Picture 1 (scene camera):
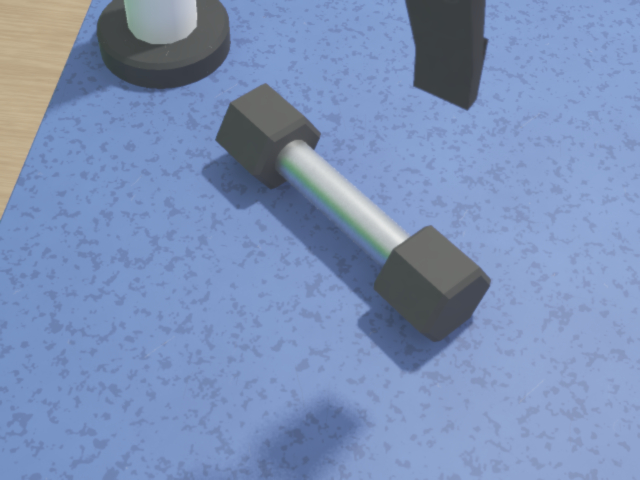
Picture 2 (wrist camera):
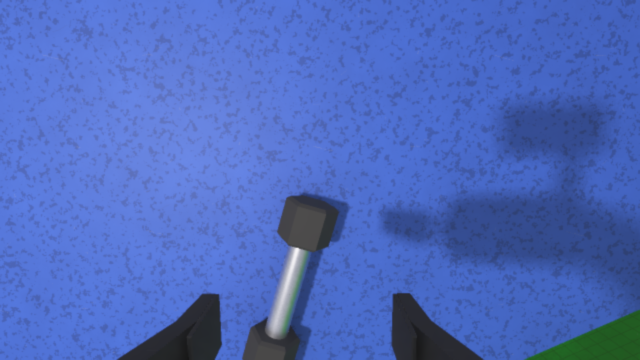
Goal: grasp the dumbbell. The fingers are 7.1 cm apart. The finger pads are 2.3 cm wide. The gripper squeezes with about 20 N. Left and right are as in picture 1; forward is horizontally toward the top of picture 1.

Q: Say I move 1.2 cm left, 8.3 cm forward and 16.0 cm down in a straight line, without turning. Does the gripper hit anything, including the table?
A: No.
